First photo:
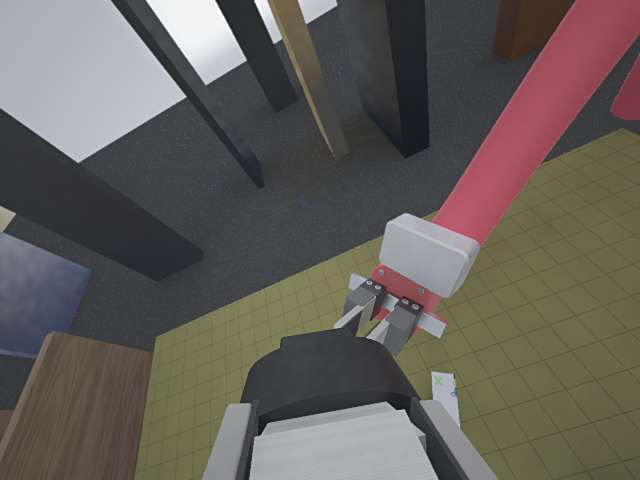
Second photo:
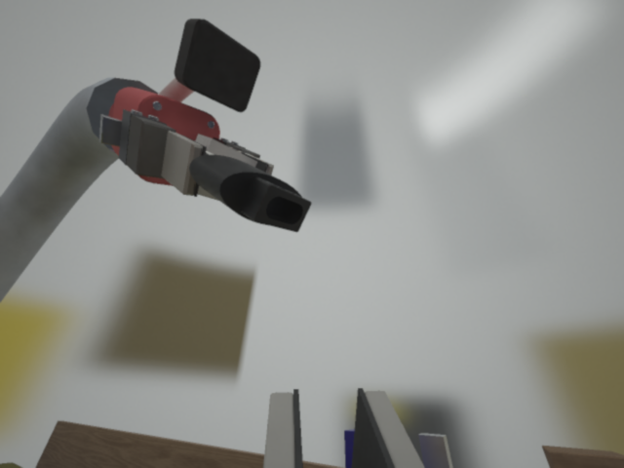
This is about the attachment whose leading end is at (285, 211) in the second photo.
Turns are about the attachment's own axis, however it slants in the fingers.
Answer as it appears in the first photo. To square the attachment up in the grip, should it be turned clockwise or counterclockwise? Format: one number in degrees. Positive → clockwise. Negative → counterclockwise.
10

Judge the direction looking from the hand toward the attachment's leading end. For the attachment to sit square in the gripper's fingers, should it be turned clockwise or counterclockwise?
clockwise

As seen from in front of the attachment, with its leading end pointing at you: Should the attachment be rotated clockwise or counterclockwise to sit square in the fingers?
counterclockwise

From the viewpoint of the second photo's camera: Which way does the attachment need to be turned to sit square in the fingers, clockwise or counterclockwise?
counterclockwise
